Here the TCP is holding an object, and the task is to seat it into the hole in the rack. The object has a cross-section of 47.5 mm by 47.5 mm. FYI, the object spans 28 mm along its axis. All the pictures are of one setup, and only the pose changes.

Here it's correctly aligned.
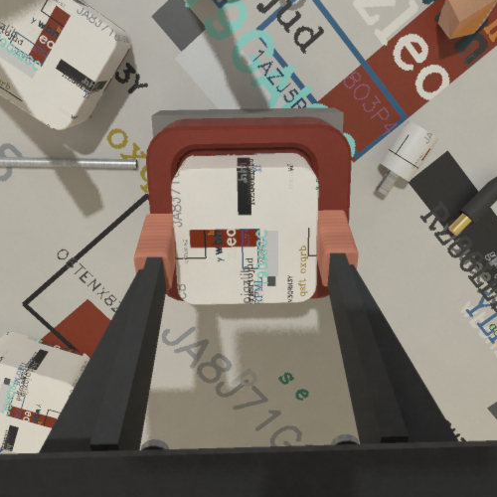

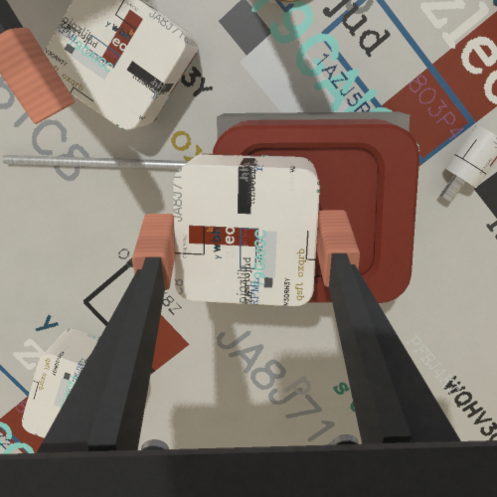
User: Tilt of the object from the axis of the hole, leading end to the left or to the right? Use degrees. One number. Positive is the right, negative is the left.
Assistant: 0.0
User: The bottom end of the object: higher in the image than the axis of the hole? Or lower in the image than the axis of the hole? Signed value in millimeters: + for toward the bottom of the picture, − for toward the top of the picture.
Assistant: 0.9
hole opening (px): [308, 215]
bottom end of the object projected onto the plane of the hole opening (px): [250, 217]

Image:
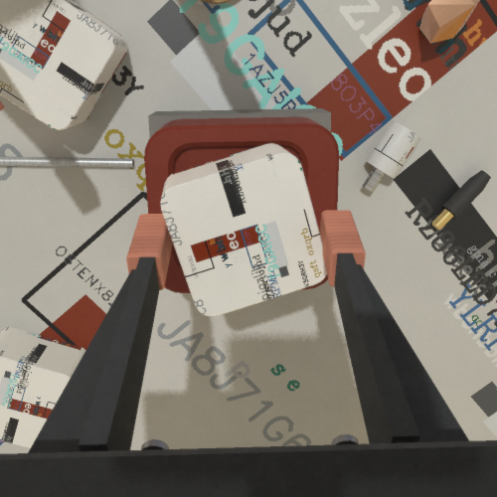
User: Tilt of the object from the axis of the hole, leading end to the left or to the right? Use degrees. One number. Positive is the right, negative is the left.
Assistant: -4.4
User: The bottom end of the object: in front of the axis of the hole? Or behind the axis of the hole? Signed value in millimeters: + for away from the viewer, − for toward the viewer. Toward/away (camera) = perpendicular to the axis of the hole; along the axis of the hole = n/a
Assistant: -0.2
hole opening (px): [239, 210]
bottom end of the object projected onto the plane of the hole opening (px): [239, 209]

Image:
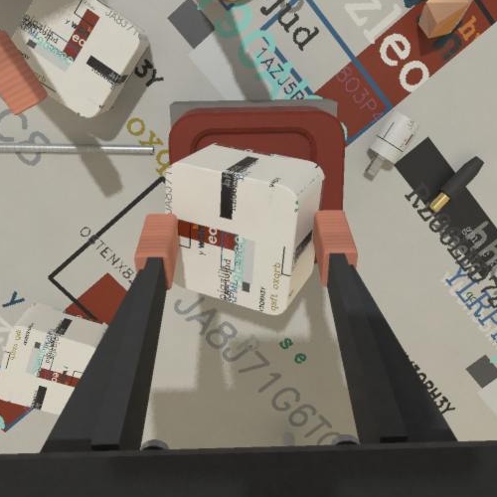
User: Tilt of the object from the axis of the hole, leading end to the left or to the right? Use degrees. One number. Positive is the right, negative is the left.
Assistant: 26.7
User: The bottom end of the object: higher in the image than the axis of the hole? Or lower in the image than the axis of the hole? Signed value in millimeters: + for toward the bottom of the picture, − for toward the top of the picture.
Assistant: 0.0
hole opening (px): [254, 190]
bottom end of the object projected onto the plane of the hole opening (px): [254, 190]

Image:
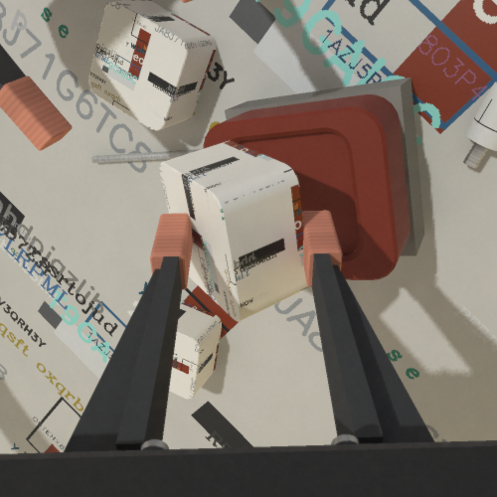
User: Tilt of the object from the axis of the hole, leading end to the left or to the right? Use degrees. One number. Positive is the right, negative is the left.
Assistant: 33.4
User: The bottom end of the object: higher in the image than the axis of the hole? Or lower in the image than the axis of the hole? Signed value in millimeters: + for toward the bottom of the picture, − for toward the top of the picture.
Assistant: -3.2
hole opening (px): [290, 199]
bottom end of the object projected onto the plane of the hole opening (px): [289, 192]

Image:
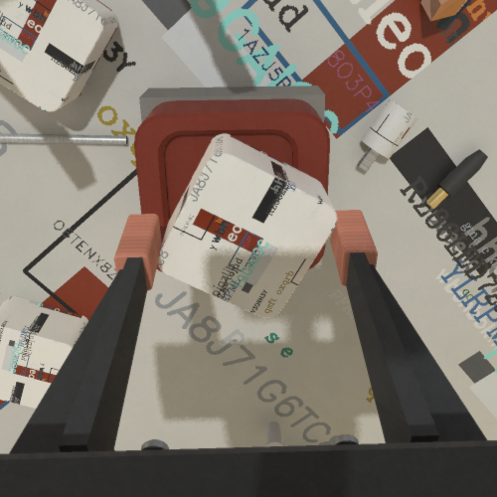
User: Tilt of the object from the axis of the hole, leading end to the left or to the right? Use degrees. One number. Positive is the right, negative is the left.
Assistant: -0.9
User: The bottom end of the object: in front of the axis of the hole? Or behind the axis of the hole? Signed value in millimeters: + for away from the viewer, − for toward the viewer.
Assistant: 0.2
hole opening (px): [229, 197]
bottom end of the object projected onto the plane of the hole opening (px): [244, 198]

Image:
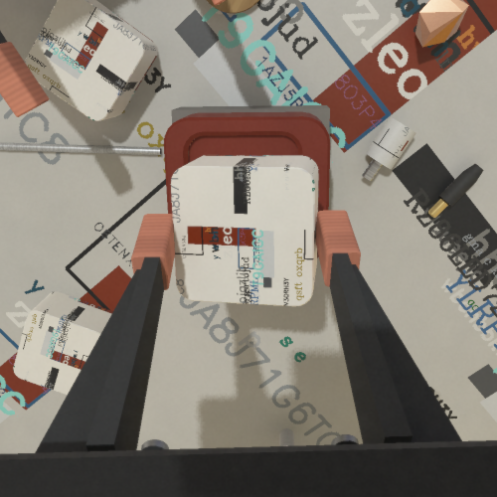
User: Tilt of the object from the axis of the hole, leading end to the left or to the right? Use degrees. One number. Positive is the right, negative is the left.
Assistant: 5.6
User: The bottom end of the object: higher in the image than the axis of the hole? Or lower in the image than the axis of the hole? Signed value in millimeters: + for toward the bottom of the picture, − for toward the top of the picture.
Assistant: -0.3
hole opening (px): [243, 190]
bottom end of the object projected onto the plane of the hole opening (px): [261, 190]

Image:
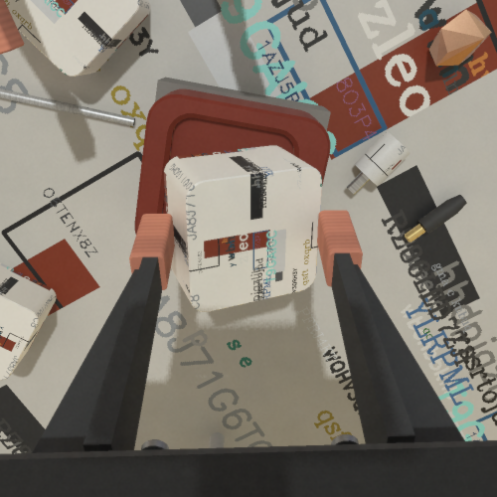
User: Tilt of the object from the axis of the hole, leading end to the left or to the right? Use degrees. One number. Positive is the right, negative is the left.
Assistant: -21.9
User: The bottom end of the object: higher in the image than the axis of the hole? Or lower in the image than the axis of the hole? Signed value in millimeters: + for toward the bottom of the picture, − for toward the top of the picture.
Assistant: 3.0
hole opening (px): [226, 186]
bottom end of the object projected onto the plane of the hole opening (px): [230, 193]
